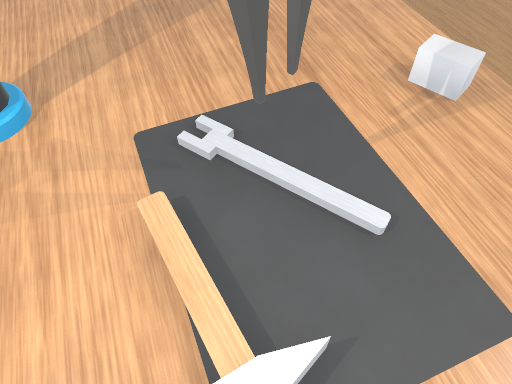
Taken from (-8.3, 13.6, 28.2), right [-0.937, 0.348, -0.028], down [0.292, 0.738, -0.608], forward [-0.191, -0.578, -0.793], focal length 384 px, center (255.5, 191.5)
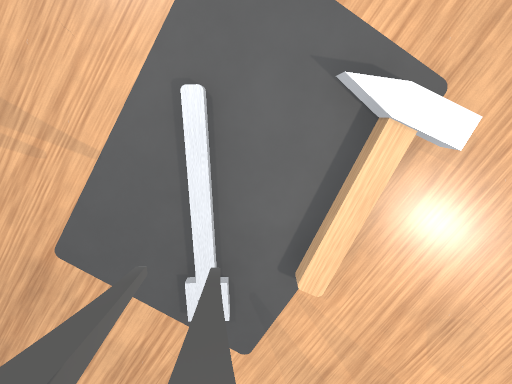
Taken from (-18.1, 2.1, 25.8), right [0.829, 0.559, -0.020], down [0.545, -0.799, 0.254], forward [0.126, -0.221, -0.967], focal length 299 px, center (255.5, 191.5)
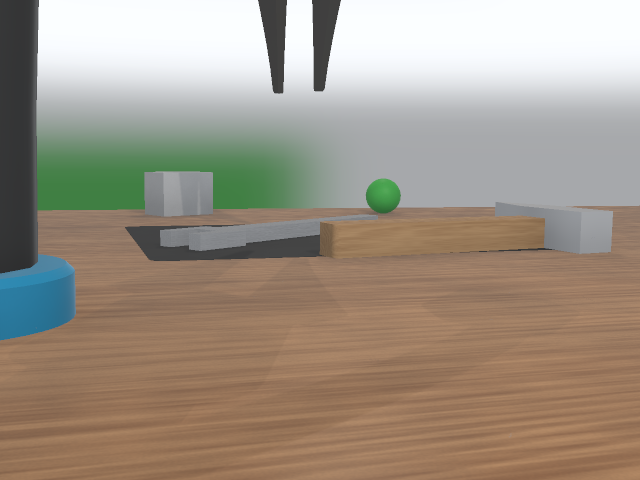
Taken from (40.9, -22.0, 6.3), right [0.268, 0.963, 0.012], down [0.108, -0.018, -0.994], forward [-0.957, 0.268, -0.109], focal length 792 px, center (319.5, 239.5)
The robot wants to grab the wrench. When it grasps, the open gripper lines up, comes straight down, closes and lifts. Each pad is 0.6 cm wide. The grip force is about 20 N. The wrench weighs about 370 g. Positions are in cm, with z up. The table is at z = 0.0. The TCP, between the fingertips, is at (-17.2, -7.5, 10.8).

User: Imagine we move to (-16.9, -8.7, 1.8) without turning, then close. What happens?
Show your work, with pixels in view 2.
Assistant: Open fingertips: (182, 228) and (224, 229)
Their height above the table: 1.8 cm
Way in: clear.
Between the pads: nothing. They close 0.7 cm short of it.
Answer: The fingers miss it, and close on air.

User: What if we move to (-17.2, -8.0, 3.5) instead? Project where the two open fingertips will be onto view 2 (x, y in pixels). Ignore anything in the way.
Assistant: (178, 228) and (223, 229)

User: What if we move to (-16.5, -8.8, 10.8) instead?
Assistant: (147, 292) and (210, 293)
